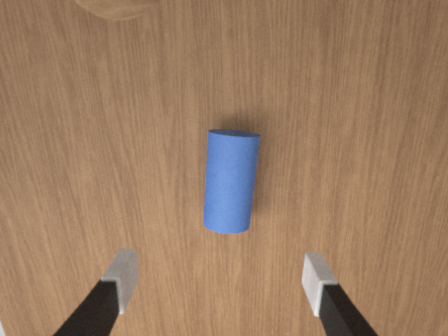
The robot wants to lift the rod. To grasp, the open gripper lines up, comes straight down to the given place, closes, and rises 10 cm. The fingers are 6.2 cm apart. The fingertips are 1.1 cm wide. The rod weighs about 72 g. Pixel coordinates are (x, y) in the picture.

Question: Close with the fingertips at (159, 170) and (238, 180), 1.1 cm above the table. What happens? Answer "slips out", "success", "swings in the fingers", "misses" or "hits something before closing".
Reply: hits something before closing
